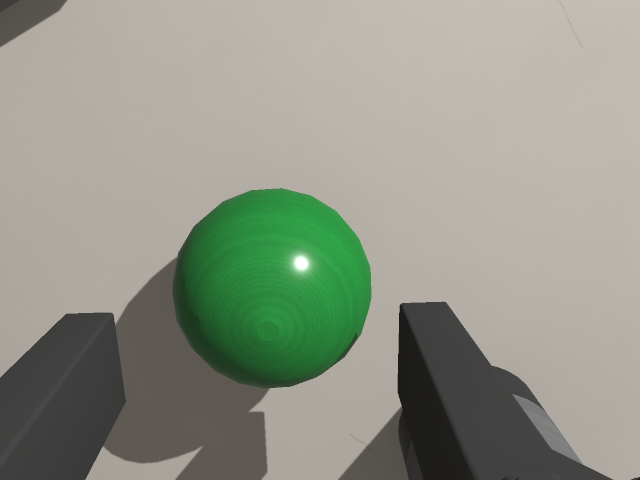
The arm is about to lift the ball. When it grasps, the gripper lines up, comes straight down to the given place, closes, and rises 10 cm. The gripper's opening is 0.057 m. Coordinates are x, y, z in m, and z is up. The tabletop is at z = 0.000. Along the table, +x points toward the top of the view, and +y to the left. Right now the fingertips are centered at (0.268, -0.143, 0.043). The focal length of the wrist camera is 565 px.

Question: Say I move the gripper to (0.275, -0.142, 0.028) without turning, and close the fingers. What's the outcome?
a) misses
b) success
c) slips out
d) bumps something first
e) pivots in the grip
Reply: b

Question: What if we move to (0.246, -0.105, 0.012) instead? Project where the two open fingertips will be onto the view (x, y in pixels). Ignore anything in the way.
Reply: (19, 377) and (235, 369)

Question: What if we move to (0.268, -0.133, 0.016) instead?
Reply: (112, 305) and (341, 298)
